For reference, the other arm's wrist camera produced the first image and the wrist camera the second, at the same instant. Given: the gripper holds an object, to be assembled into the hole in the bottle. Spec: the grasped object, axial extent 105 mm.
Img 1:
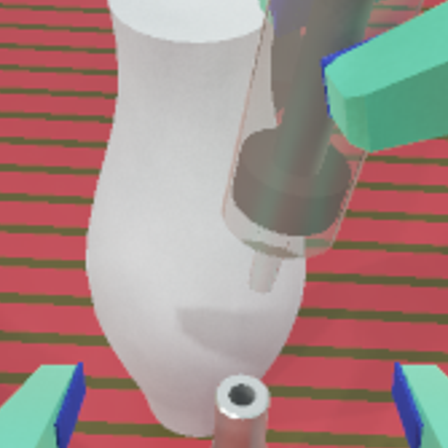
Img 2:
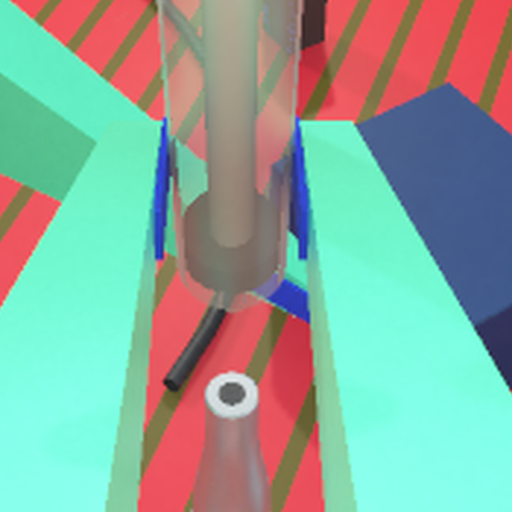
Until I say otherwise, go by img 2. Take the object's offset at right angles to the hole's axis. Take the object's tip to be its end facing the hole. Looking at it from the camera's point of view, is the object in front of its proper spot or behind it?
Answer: front

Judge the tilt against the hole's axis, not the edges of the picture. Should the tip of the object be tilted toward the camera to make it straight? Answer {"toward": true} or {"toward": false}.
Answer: {"toward": true}

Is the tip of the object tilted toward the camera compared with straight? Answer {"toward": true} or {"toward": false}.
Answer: {"toward": false}
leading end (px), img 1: (260, 284)
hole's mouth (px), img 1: (242, 395)
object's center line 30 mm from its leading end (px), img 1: (315, 96)
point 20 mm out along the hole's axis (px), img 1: (247, 315)
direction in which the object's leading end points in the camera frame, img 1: [-0.20, 0.62, 0.76]
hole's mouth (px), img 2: (231, 393)
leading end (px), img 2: (232, 303)
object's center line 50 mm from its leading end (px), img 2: (230, 94)
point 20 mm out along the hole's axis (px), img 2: (231, 319)
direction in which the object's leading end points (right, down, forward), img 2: [0.00, 0.58, 0.81]
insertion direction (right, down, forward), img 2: [0.00, 0.71, 0.70]
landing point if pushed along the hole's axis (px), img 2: (232, 402)
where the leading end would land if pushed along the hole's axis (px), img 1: (251, 392)
